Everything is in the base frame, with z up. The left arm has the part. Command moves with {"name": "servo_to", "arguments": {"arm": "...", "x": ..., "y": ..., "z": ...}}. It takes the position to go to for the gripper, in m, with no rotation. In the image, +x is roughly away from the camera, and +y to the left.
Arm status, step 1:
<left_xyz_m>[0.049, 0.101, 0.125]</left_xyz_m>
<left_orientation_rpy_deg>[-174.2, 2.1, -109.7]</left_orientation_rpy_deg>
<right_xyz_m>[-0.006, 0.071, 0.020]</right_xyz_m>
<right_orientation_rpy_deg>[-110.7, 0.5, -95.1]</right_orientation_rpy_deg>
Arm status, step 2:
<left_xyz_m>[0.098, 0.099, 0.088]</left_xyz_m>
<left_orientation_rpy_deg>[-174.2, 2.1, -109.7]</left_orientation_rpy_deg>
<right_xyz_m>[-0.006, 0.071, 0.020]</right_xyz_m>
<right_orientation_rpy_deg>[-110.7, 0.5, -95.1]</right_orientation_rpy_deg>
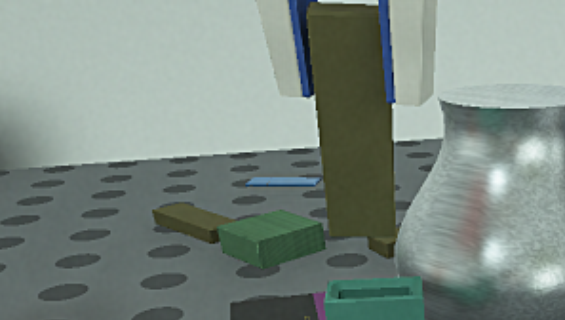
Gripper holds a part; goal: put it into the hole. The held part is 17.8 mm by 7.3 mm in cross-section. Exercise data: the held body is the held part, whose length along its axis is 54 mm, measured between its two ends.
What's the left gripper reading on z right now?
0.088 m
